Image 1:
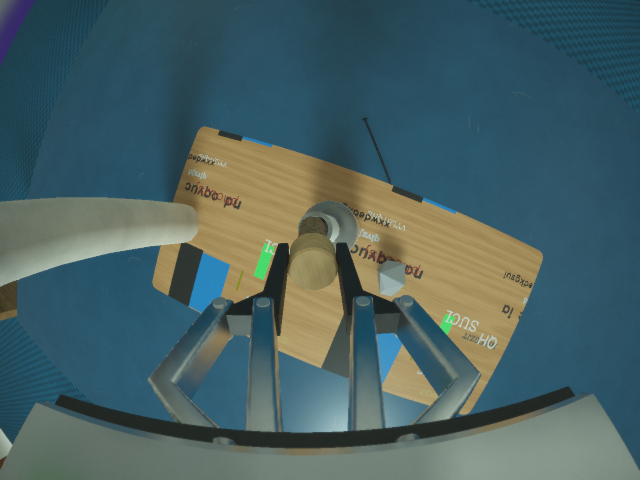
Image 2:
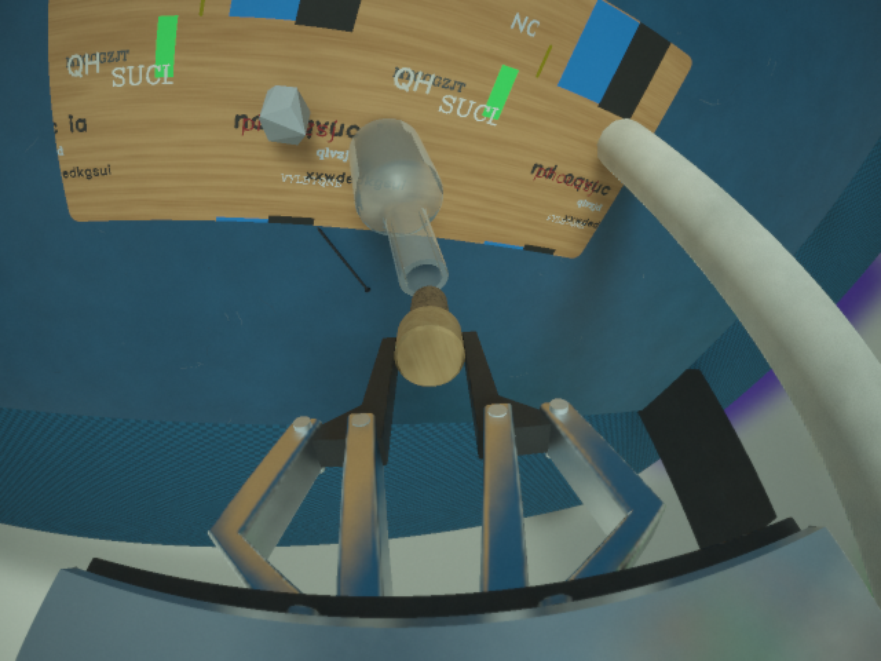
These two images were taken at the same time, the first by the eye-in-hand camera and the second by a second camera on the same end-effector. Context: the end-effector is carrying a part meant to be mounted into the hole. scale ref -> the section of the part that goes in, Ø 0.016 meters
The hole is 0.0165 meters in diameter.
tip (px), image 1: (312, 228)
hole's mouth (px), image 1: (315, 229)
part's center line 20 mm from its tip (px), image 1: (312, 243)
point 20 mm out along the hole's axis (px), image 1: (309, 228)
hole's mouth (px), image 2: (424, 278)
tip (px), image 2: (429, 302)
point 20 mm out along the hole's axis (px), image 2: (433, 311)
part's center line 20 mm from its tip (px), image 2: (429, 322)
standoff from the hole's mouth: 14.6 mm
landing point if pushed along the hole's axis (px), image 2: (422, 279)
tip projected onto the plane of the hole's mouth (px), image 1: (316, 228)

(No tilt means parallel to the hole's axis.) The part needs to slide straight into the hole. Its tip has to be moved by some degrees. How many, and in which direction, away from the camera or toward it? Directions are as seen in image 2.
26 degrees, toward the camera.

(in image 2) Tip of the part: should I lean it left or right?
Left.

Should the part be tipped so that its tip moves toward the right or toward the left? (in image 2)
Its tip should move toward the left.

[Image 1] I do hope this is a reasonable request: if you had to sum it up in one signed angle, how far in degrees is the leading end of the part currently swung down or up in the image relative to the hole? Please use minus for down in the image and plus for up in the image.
+24°
